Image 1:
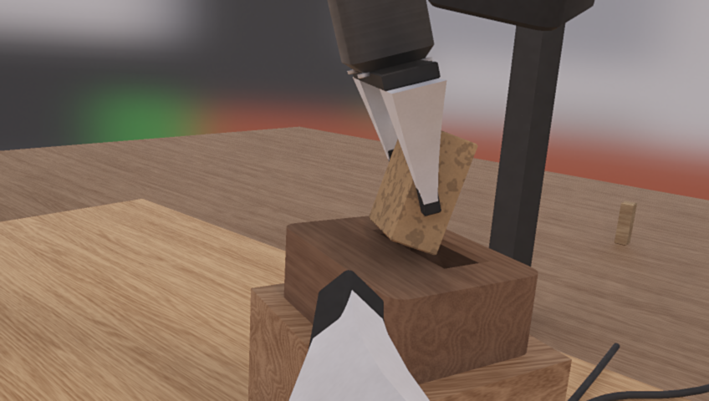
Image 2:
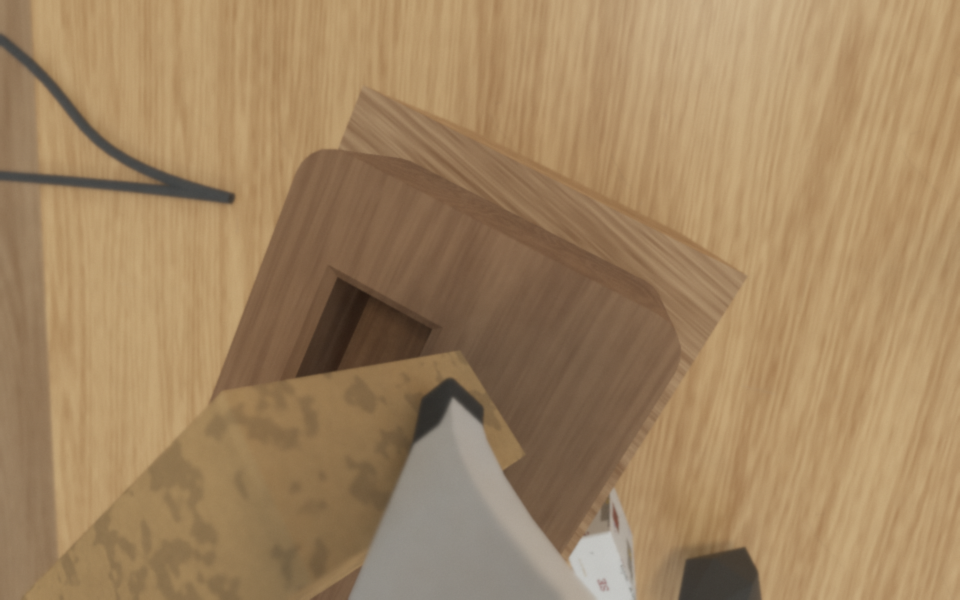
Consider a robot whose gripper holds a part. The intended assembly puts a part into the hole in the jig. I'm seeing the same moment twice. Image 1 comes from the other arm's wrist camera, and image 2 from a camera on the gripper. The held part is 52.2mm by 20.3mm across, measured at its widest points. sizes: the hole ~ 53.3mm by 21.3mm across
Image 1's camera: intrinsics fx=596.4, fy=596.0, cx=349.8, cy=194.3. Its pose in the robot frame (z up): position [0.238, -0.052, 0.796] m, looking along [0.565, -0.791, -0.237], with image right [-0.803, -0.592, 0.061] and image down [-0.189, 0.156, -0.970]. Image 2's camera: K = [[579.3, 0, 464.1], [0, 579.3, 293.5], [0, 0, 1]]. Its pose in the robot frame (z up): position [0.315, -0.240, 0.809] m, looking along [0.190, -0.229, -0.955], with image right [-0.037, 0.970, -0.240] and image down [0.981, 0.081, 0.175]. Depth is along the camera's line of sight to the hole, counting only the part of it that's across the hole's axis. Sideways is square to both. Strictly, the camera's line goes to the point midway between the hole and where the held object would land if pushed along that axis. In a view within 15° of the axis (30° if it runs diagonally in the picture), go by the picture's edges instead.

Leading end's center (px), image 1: (399, 235)
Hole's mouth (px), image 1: (427, 244)
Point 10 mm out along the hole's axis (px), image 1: (429, 224)
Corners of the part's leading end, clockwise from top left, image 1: (369, 218), (405, 231), (433, 255), (391, 240)
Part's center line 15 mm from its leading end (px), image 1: (410, 204)
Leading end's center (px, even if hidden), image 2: (393, 475)
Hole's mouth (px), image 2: (329, 419)
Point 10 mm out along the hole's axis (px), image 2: (303, 439)
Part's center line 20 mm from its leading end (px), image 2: (315, 510)
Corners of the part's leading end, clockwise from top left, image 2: (292, 493), (461, 355), (522, 452), (334, 579)
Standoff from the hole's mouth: 6.7 mm
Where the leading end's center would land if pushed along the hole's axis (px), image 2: (405, 459)
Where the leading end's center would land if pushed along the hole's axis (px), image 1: (397, 249)
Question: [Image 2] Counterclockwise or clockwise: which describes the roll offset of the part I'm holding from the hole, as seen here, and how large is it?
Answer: Clockwise, 23°.
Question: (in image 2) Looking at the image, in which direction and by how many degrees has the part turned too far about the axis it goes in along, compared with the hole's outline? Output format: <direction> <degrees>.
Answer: clockwise 23
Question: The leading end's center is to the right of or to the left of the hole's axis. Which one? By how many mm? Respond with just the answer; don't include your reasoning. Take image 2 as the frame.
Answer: 16.4 mm right
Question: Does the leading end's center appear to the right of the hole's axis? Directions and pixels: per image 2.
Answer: Yes
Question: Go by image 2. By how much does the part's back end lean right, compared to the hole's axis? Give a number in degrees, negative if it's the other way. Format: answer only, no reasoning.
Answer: -18
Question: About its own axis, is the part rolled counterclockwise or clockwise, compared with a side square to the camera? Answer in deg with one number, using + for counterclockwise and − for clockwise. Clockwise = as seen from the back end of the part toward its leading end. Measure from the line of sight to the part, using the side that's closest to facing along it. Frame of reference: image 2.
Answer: +10
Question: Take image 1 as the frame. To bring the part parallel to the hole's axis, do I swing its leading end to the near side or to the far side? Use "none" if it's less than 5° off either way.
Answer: Far side
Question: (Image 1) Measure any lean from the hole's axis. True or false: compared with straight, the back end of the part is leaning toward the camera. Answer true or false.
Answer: false
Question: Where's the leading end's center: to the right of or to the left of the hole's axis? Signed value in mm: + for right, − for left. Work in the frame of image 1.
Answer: -13.2
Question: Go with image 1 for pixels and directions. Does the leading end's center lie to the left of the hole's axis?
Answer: Yes
